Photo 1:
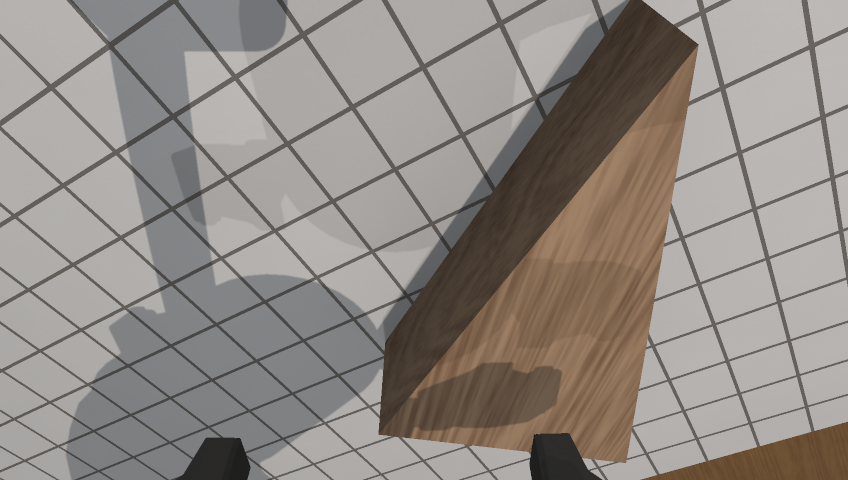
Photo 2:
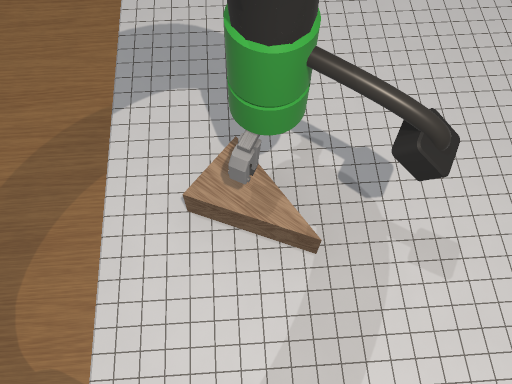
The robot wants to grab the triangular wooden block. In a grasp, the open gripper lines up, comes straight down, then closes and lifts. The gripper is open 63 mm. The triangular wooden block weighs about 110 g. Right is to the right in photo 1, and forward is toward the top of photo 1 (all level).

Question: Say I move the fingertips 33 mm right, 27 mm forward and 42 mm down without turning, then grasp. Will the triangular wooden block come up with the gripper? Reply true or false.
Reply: true

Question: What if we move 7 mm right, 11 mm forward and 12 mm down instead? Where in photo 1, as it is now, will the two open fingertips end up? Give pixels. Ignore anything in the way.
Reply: [283, 376] and [561, 372]

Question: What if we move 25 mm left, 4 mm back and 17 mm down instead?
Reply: [164, 400] and [416, 397]

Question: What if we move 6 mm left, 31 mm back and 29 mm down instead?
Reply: [268, 426] and [482, 424]
